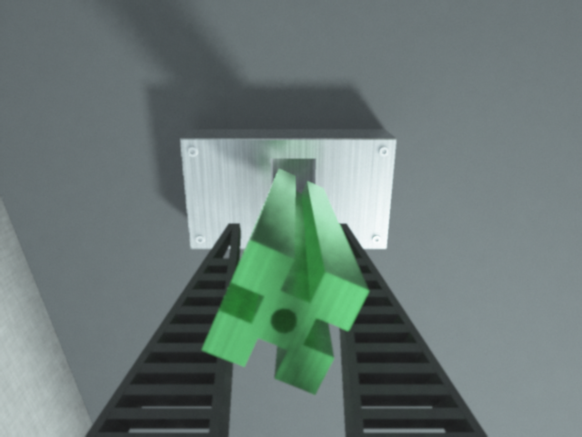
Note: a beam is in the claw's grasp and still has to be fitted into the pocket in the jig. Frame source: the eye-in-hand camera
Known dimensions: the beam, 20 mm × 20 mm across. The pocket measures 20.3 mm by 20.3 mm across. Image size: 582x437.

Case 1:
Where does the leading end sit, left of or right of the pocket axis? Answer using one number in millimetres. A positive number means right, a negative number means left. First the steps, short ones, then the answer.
Leading end at (291, 200), pocket at (293, 180)
Gap along the axis ≈ 20.7 mm
Pushed straight in, it lands at (291, 185)
Its miss has a component of 1.9 px left
Scale that way ≈ 2.18 px/mm
Offset = 1.9 / 2.18 = 0.9 mm
=> -0.9
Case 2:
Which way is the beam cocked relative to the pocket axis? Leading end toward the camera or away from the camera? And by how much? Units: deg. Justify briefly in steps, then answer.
Leading end at (291, 200)
50 mm back along its center line: (289, 229)
If it were straight, that would be at (291, 254)
The difference has a component of 23.9 px toward the camera
At about 3.04 px/mm, that's 23.9 / 3.04 = 7.9 mm
Its tail end leans asin(7.9 / 50) = 9° that way, so its leading end points away from the camera
=> away, 9°
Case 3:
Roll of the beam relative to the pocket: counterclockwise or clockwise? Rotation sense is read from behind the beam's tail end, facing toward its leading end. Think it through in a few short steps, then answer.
Across its leading end, its midline runs from (269, 190) to (313, 210)
Matched to the pocket, that would run from (267, 200) to (315, 200)
So it's rolled about 24° clockwise
=> clockwise
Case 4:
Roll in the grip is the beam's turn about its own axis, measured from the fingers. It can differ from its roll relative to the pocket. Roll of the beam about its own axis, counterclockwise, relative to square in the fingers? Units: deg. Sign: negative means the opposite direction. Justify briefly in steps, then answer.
Across its leading end, its midline runs from (269, 190) to (313, 210)
Square in the fingers, that would run from (267, 200) to (315, 200)
So it's rolled about 24° clockwise
=> -24
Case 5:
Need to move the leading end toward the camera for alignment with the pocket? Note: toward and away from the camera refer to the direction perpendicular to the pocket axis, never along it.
yes
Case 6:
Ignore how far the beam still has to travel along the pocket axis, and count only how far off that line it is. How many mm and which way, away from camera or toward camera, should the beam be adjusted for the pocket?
2.6 mm toward the camera.
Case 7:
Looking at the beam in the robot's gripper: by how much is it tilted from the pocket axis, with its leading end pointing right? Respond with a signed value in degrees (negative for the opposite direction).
1
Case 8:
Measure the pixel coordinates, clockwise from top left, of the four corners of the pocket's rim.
(270, 158), (316, 158), (315, 201), (271, 201)
